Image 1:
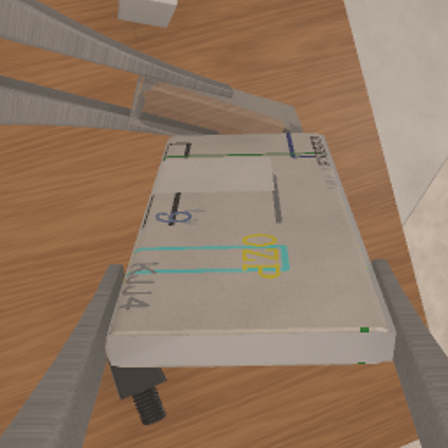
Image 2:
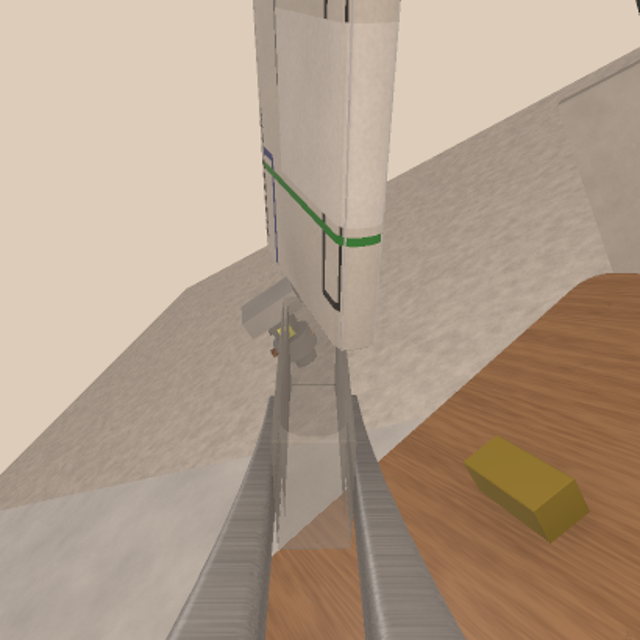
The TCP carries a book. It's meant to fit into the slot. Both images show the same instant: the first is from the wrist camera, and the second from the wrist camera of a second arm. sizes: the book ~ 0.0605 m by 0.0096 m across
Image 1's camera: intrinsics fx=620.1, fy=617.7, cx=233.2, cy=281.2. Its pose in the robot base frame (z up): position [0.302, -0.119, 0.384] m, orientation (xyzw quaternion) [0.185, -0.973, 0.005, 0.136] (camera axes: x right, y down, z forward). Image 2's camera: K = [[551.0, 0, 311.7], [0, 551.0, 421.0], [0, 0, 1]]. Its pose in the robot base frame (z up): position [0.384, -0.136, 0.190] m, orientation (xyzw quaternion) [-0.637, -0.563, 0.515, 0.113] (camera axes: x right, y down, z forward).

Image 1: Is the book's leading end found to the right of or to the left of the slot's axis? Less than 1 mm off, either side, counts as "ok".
right
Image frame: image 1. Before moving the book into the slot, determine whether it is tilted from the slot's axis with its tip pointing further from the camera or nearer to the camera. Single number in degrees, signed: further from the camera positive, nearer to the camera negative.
+1
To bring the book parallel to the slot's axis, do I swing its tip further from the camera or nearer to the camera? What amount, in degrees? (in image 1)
nearer, 1°
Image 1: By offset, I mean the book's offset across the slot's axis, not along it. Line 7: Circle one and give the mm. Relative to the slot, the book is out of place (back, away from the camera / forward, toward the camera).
Back, away from the camera, 5 mm
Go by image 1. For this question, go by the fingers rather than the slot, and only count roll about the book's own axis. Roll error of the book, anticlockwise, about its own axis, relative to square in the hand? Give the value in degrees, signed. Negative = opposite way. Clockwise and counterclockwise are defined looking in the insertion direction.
0
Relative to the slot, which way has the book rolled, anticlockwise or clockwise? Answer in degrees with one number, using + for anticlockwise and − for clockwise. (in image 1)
+18
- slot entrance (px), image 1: (216, 126)
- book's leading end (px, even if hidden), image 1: (244, 146)
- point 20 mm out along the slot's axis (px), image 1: (217, 143)
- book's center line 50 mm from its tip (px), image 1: (245, 197)
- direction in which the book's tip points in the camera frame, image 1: [0.01, -0.52, 0.86]
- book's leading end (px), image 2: (313, 288)
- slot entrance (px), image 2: (312, 354)
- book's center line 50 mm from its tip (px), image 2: (312, 52)
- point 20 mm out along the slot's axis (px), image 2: (312, 278)
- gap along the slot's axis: 12 mm
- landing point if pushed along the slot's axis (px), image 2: (314, 332)
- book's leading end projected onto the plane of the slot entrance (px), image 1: (243, 135)
